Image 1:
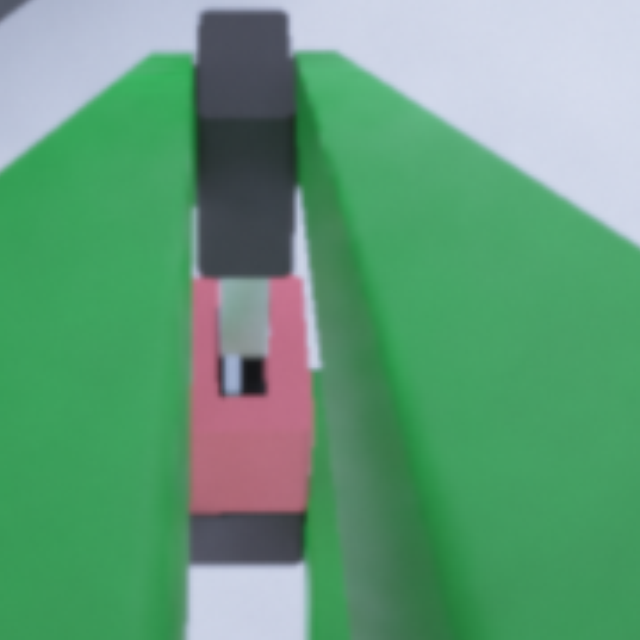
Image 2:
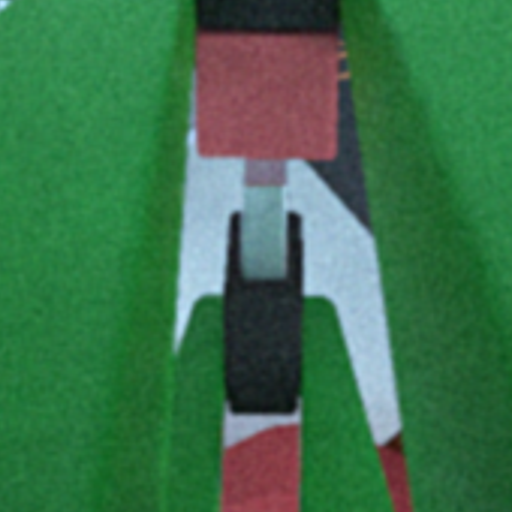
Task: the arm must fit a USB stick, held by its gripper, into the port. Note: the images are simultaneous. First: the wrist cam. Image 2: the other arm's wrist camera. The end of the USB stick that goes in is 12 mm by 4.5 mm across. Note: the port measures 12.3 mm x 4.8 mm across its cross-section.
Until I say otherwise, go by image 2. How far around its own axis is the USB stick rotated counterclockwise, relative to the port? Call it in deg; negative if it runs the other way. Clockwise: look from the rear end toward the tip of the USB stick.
0.0
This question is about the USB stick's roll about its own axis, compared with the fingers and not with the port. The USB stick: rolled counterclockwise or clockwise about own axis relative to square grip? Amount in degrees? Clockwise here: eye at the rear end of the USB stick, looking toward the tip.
0.0°
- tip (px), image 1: (243, 311)
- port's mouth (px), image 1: (241, 350)
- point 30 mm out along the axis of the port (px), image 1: (243, 113)
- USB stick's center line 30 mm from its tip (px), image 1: (245, 61)
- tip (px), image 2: (265, 154)
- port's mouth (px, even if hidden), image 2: (267, 106)
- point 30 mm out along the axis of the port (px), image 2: (265, 334)
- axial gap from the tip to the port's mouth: 5.7 mm
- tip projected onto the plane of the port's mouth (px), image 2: (266, 107)
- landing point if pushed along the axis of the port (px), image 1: (242, 350)
